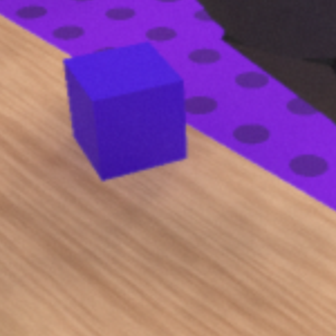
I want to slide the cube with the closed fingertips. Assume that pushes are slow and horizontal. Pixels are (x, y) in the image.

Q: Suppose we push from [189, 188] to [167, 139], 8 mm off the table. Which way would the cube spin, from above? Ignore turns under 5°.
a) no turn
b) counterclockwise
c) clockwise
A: b
